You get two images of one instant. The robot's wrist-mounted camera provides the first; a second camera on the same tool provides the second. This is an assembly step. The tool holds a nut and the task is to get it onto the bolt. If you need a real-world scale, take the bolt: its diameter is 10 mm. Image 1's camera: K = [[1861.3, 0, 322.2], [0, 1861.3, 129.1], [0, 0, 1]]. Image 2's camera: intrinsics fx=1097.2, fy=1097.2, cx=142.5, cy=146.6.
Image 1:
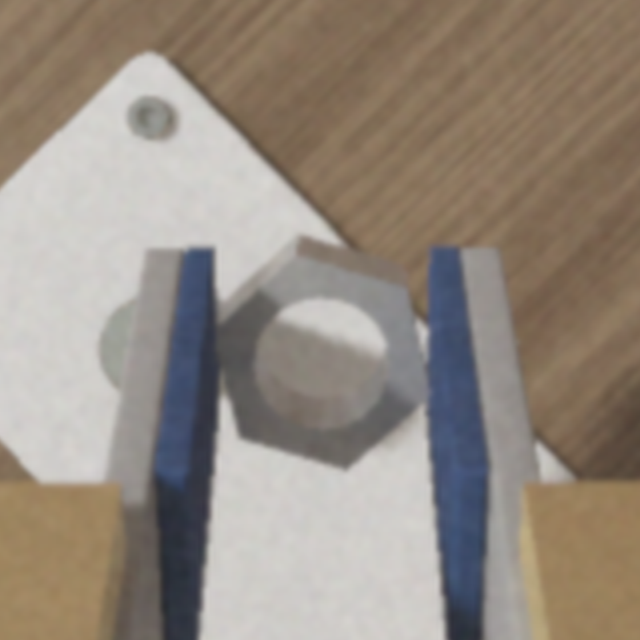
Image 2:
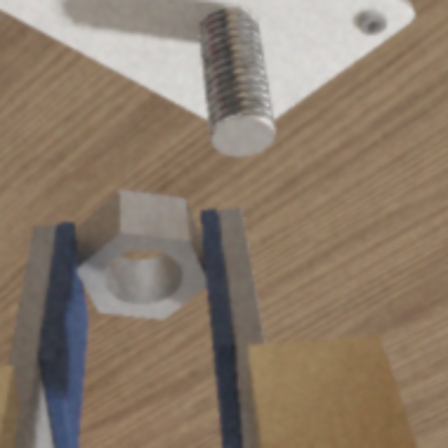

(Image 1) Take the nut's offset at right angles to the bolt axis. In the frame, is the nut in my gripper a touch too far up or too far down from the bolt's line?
up
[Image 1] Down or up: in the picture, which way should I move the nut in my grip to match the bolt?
down
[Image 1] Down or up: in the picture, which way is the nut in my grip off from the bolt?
up
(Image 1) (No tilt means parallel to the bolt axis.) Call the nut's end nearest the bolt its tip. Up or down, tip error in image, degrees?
Up 11°
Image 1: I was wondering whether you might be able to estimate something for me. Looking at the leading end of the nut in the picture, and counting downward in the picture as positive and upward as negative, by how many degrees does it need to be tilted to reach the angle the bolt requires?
+11°
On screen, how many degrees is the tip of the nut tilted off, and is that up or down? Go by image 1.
11°, up
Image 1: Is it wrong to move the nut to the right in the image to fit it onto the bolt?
Yes
